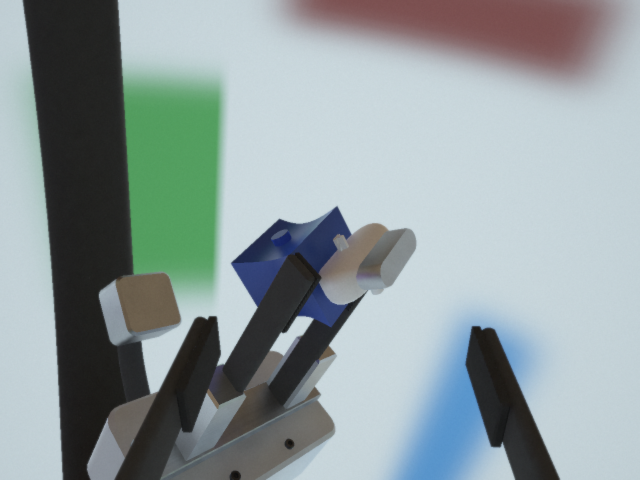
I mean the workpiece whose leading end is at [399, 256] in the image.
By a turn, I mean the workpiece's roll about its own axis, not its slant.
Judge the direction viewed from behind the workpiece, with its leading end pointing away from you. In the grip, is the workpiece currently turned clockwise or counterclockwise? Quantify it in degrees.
Clockwise, 28°
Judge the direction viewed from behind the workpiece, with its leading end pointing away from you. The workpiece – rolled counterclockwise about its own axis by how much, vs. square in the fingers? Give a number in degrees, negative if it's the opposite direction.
-28
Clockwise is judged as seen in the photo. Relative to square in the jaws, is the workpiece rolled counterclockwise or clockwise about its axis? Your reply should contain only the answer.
Counterclockwise
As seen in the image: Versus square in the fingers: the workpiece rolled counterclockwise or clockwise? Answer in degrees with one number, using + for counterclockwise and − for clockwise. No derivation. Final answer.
28
